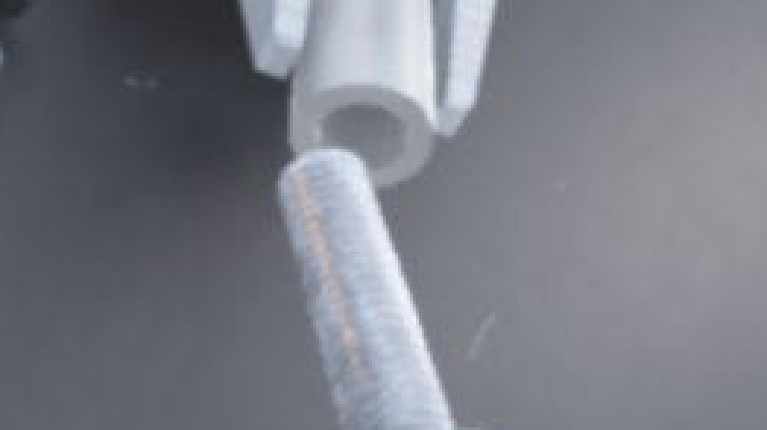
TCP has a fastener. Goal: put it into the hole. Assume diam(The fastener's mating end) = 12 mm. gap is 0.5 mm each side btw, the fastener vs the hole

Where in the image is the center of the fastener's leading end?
(321, 181)
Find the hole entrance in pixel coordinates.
(362, 138)
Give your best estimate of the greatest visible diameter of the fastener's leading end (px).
89 px
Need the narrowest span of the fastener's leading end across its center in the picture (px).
61 px
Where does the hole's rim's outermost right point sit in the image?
(408, 140)
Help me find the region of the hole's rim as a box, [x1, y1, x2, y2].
[315, 103, 408, 171]
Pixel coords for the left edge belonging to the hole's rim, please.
(315, 136)
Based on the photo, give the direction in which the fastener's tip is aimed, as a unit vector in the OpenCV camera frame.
[-0.26, -0.76, 0.60]
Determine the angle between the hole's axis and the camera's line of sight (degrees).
44°
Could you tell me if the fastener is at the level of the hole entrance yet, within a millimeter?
no
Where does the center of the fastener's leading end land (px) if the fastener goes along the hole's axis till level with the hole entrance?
(325, 112)
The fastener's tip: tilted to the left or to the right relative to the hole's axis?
left
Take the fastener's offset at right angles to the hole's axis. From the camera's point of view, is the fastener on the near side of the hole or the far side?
The near side.
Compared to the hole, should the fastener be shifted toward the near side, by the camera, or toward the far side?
Toward the far side, 4.6 mm.
